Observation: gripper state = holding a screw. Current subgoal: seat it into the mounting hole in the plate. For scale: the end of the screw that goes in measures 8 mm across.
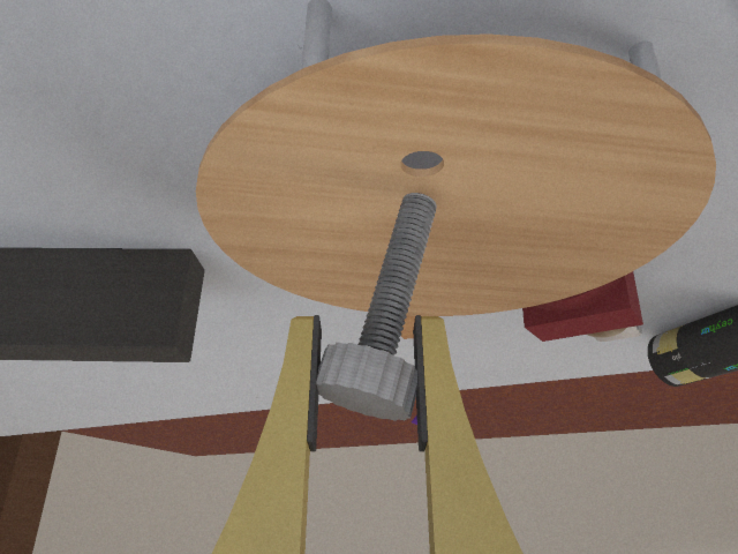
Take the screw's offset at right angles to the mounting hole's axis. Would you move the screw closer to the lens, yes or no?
Yes
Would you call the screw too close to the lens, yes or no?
No
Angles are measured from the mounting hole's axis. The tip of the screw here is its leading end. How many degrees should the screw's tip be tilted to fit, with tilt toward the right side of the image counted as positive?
-14.7°
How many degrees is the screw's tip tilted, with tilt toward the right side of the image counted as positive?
14.7°
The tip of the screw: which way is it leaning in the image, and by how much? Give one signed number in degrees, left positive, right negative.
-14.7°
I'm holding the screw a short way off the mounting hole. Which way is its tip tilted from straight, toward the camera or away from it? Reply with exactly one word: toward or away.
away
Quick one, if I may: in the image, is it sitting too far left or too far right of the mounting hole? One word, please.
left
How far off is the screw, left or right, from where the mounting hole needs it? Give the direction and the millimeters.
0.7 mm left
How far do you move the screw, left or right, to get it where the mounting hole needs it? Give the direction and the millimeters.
0.7 mm right
